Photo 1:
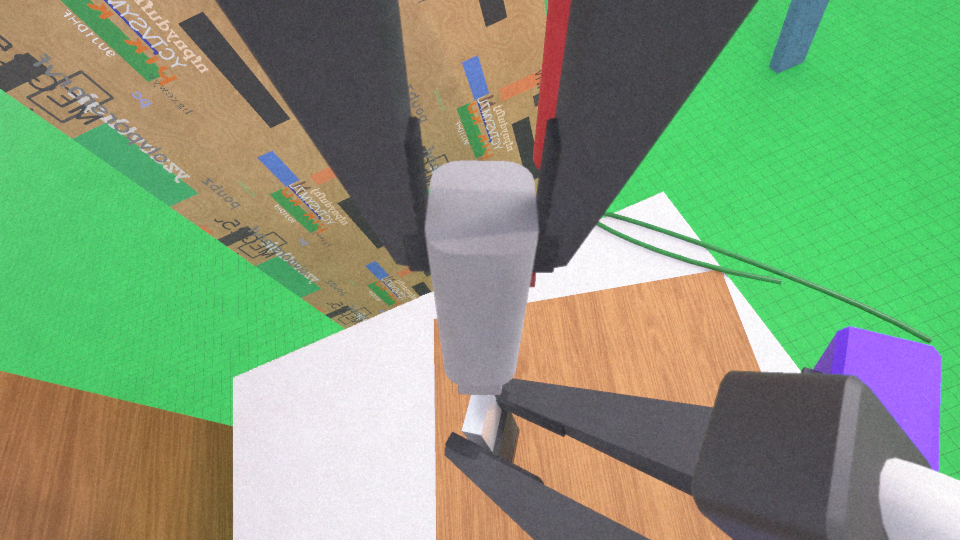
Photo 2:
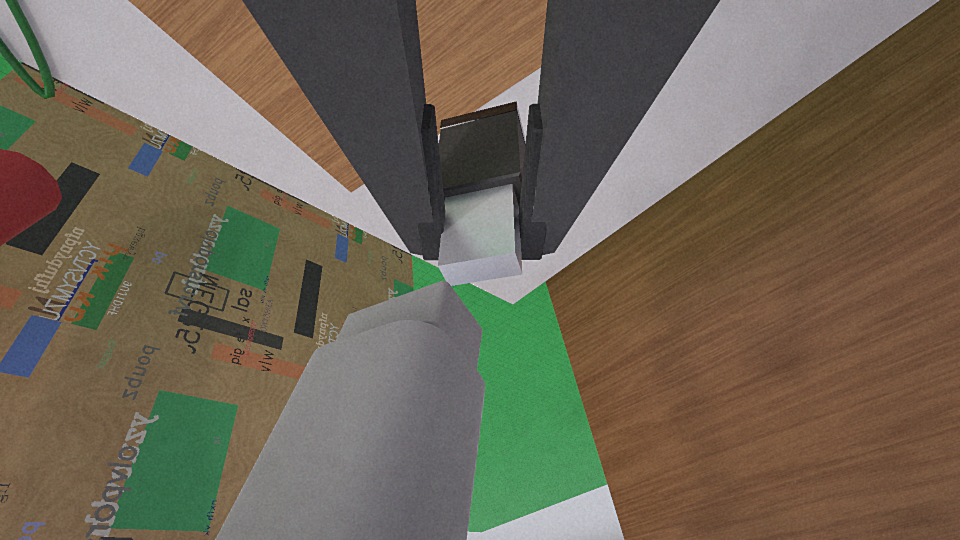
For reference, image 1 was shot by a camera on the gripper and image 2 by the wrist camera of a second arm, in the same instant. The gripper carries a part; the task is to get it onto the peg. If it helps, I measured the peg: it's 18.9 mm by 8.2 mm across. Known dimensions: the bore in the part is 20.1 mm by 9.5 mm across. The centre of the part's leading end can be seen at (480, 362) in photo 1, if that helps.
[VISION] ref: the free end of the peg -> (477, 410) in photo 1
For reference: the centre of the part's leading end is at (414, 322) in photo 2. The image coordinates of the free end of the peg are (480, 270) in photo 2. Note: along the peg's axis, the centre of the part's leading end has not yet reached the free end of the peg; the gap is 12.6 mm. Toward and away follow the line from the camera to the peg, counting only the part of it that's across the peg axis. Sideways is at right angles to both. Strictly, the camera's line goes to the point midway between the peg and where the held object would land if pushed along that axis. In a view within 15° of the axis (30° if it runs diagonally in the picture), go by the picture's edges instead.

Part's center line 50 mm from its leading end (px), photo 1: (480, 294)
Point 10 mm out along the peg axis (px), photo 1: (471, 400)
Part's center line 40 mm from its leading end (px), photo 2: (358, 502)
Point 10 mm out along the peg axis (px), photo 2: (479, 304)
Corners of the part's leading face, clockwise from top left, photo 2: (346, 314), (446, 278), (484, 330), (388, 359)
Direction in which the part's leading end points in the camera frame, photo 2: [0.11, -0.63, 0.77]
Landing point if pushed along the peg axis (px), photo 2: (420, 279)
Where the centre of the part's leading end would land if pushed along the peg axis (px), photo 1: (486, 375)

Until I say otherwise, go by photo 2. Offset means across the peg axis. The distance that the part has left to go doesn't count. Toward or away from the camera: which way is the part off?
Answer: Away from the camera

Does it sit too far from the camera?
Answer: Yes.

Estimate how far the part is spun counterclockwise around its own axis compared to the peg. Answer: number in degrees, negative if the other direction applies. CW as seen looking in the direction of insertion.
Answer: 14

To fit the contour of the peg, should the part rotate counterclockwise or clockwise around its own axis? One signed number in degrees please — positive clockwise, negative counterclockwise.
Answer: 14

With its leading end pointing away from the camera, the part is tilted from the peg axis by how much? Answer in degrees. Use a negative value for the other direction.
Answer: 11

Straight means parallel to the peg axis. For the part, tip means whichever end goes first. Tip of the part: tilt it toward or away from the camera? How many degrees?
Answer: Toward, 11°

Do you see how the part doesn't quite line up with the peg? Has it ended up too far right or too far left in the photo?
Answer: It's ended up too far left.

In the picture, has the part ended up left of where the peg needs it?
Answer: Yes

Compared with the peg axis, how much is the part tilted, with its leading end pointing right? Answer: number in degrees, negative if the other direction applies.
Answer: 6

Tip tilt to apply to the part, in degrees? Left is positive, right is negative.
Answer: +6°
